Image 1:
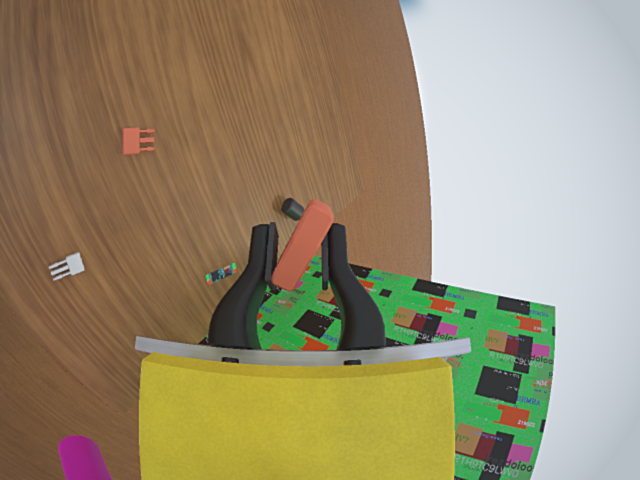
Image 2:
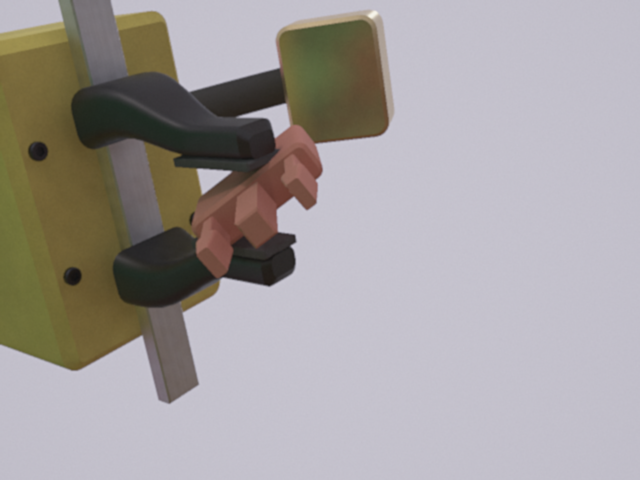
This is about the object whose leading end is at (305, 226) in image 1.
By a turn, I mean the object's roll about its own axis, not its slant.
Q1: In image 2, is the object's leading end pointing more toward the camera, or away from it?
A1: Toward
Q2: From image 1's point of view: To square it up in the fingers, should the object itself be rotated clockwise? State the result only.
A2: No
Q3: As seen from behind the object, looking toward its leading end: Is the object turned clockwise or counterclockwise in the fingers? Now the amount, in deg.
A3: Clockwise, 29°
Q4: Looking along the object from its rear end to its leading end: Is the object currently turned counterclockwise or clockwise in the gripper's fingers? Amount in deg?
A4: Clockwise, 29°
